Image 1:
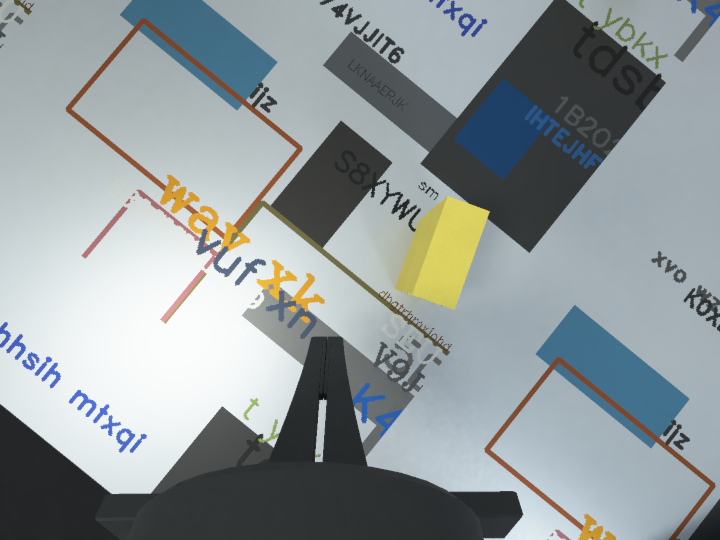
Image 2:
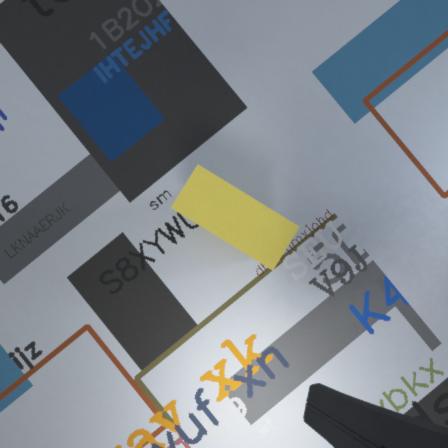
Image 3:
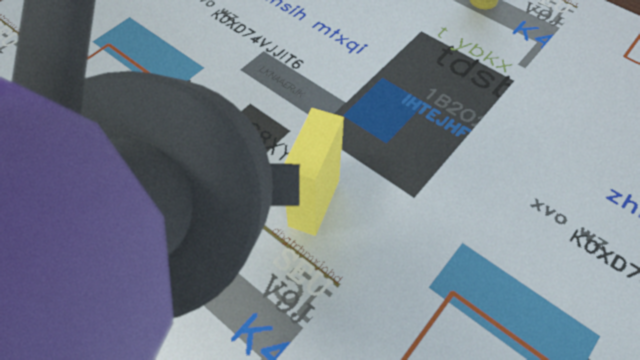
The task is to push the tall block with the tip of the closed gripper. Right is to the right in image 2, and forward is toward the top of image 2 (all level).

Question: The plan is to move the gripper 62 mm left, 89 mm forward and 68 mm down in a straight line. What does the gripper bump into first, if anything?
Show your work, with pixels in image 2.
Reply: Path of the gripper's tip: [309, 400] to [160, 170]
Height above the table: 99 mm to 31 mm
After 61 mm, a finger hits the tall block at [244, 252].
Answer: The tall block
